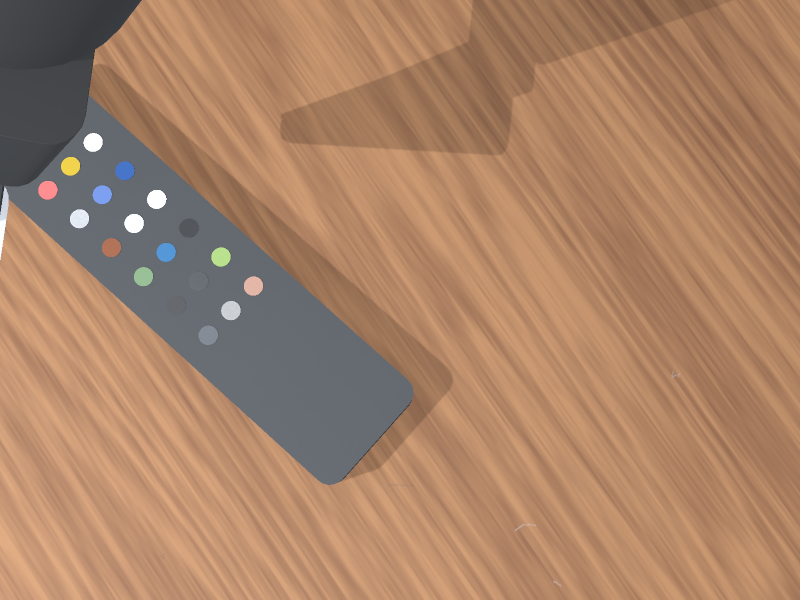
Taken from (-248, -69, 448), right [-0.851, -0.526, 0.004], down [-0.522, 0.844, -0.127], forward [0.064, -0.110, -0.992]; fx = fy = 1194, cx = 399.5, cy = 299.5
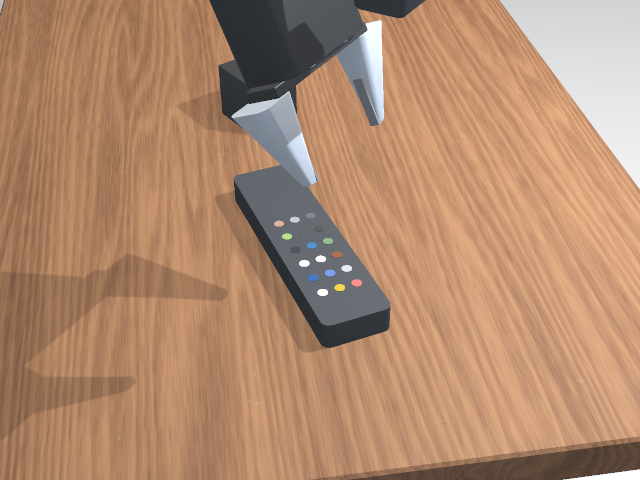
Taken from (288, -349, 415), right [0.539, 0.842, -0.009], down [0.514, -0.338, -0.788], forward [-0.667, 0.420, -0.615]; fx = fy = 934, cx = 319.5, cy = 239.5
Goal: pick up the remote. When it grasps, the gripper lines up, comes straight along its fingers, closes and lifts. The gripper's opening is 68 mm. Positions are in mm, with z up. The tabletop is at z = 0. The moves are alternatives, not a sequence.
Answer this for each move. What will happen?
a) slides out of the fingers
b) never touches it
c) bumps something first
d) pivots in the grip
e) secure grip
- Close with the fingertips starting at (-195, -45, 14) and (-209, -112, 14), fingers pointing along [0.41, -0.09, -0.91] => e
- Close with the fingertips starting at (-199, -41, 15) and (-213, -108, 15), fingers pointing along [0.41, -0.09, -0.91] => e
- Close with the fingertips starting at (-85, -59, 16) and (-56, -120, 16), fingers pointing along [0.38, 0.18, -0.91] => a
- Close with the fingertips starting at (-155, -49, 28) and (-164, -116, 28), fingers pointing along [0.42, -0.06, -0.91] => b
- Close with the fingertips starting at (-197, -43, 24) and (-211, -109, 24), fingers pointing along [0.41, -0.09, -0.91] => b
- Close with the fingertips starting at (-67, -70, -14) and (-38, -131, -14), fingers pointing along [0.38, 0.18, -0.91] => c
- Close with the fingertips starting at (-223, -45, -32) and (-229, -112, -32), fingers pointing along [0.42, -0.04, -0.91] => c
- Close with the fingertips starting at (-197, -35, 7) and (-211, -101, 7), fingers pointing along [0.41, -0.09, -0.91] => e
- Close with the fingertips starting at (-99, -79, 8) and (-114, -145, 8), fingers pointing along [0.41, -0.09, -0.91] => c
